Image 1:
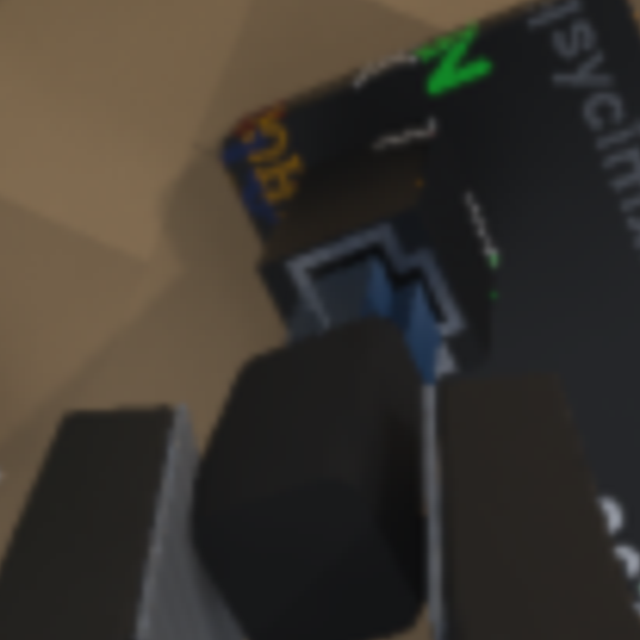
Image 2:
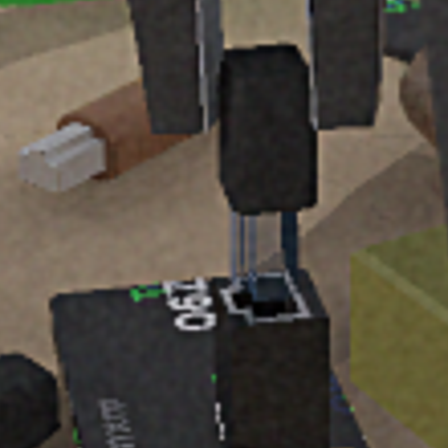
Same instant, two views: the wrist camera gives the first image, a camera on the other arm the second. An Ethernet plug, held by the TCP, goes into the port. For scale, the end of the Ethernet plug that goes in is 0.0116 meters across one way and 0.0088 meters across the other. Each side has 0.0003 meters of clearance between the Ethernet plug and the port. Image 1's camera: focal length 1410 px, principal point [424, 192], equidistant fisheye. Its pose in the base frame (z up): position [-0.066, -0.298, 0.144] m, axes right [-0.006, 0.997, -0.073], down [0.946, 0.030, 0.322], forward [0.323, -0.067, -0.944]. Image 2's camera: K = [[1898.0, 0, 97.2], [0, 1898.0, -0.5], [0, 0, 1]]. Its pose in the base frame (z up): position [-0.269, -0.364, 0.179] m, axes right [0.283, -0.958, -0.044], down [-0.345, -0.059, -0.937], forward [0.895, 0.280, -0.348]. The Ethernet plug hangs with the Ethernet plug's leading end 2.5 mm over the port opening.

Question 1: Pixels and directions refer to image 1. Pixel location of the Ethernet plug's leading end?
[369, 329]
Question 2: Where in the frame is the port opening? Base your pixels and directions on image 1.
[372, 316]
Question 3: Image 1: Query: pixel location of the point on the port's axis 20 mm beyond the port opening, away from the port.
[342, 427]
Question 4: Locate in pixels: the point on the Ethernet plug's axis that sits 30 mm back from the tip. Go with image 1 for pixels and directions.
[319, 520]
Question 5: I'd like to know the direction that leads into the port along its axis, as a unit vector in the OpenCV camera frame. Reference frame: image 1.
[0.07, -0.32, 0.94]
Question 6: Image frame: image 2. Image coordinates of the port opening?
[269, 297]
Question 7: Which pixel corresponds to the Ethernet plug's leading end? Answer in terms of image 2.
[269, 282]
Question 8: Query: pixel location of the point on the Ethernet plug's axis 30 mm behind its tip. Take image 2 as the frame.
[266, 102]
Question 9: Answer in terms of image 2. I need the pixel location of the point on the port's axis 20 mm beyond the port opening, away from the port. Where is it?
[268, 178]
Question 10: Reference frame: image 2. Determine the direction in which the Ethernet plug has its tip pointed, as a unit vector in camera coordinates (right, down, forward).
[0.04, 0.94, 0.35]
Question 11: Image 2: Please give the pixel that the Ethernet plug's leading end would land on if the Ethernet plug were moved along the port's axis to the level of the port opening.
[269, 296]
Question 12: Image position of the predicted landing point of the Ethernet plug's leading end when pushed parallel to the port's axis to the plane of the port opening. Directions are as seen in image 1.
[372, 317]
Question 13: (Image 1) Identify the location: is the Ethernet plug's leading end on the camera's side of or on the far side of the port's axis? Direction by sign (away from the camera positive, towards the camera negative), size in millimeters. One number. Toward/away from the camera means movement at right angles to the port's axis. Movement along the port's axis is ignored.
0.1
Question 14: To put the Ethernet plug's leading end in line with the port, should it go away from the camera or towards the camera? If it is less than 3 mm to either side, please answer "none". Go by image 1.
none
